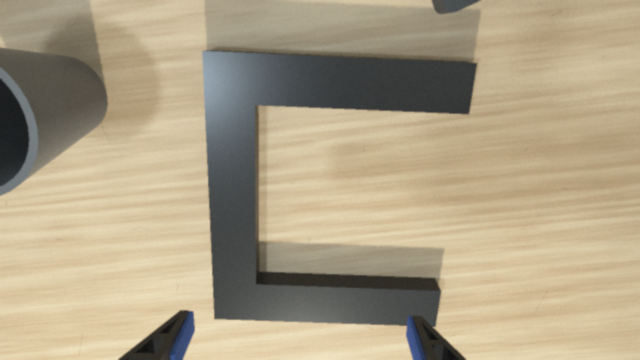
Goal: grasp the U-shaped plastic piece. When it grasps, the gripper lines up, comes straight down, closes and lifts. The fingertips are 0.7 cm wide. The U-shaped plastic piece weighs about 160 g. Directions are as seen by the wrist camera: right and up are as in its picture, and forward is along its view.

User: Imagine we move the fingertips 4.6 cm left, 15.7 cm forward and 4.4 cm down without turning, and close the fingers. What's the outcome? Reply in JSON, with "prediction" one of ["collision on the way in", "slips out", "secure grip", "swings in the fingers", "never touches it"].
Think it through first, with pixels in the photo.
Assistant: Open fingertips: [195, 309] and [293, 311]
Their height above the table: 0.4 cm
Way in: a finger hits the U-shaped plastic piece at [292, 321].
Answer: {"prediction": "collision on the way in"}

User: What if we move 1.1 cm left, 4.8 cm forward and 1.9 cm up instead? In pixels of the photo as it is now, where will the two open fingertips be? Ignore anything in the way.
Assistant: [203, 239] and [359, 243]

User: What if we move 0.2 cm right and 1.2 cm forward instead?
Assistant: [209, 308] and [404, 313]

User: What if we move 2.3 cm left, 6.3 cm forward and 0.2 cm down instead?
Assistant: [185, 280] and [330, 284]
